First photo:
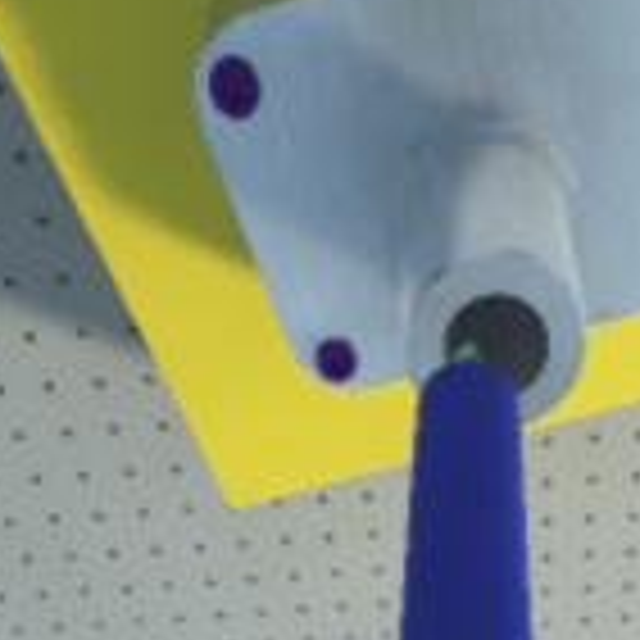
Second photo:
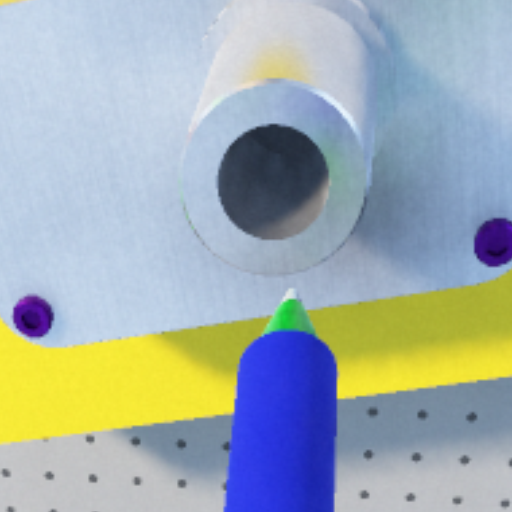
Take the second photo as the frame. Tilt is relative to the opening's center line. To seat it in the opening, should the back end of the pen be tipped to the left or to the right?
left

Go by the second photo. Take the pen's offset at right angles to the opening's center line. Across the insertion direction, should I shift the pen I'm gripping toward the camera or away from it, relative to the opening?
I should shift it toward the camera.

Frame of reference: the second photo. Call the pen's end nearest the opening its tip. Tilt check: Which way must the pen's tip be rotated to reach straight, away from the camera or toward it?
The tip must be rotated 6.2° away from the camera.

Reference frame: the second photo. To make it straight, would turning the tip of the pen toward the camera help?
No

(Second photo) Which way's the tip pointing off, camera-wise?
Toward the camera.

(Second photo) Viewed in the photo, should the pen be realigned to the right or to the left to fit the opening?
Left

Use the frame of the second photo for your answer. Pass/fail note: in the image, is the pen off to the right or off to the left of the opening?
Off to the right

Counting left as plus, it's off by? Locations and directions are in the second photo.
-4 mm
